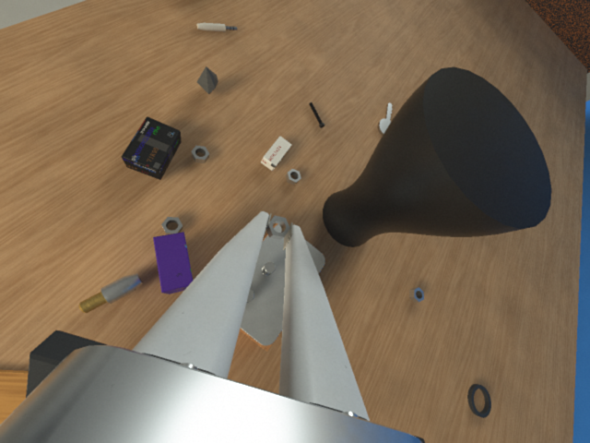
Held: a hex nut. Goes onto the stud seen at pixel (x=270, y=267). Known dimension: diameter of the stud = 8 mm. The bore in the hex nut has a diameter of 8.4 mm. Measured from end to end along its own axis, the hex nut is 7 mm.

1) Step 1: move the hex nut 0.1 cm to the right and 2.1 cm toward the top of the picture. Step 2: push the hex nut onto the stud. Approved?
No. That move goes the wrong way. Swing the hex nut's back end 8.3 degrees to the left, pivoting on its leading end. Shift the hex nut 0.1 cm to the right and 2.1 cm toward the bottom of the picture. Then guide it straight on.
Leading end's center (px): (275, 229)
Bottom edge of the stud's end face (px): (269, 272)
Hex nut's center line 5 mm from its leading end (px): (278, 227)
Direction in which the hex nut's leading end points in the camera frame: [-0.42, 0.31, 0.85]
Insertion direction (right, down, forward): [-0.28, 0.35, 0.89]
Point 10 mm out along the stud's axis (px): (273, 264)
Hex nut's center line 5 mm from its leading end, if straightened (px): (277, 226)
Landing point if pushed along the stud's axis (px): (269, 237)
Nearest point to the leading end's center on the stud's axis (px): (276, 261)
